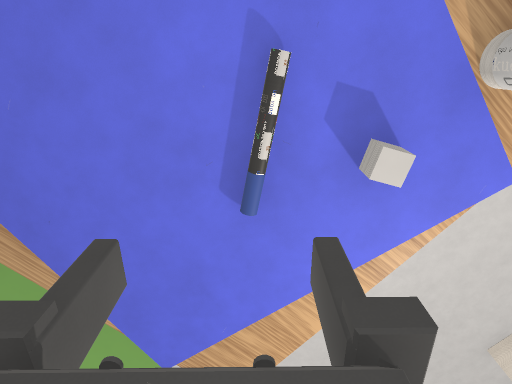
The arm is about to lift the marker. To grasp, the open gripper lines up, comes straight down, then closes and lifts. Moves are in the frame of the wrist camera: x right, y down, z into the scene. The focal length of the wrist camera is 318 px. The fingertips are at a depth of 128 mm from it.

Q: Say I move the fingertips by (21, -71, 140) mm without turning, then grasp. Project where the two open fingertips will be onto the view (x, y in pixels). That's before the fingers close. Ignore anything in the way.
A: (217, 140) and (306, 140)

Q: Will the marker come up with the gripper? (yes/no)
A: no

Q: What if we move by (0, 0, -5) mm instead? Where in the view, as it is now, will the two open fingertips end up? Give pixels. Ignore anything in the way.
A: (120, 263) and (312, 261)

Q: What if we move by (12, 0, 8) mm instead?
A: (160, 256) and (334, 254)

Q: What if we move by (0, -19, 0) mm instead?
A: (124, 214) and (310, 213)

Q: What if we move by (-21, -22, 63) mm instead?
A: (133, 201) and (257, 200)

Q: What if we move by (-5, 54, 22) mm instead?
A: (132, 364) and (291, 362)

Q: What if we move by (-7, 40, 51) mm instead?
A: (149, 312) and (282, 311)
